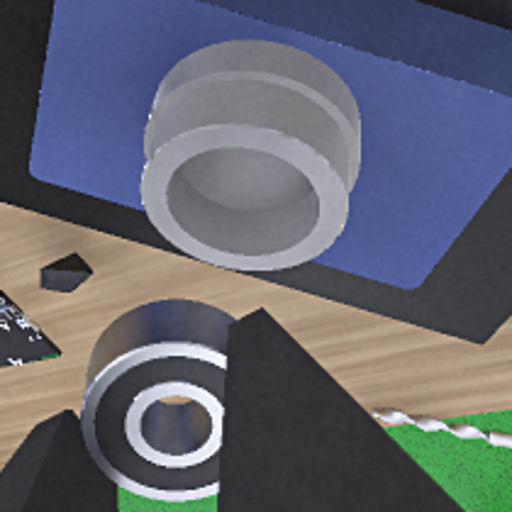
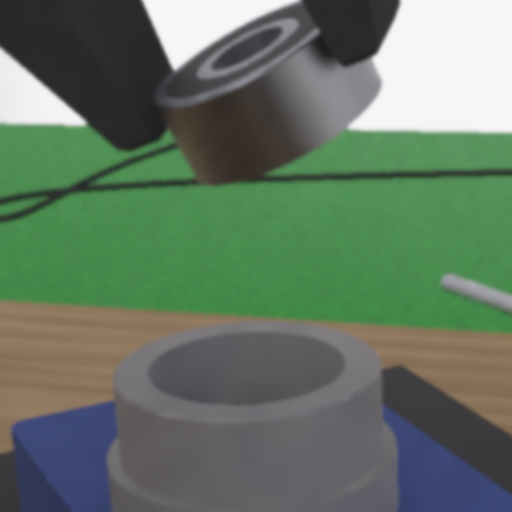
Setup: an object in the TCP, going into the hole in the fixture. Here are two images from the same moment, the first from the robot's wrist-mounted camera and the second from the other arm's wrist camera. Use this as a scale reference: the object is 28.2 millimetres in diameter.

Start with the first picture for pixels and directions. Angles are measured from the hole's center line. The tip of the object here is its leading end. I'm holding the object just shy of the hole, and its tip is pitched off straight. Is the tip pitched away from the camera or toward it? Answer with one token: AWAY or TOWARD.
AWAY
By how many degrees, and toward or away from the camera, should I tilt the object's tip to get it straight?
24 degrees, toward the camera.
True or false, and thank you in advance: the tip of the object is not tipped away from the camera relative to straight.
False
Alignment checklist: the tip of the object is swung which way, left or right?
left
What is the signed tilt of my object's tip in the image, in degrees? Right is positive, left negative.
-8°
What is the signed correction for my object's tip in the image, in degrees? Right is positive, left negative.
8°
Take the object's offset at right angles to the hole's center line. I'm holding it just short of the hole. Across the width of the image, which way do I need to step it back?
To the right.
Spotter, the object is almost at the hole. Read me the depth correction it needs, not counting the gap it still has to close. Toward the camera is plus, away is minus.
+5.2 mm
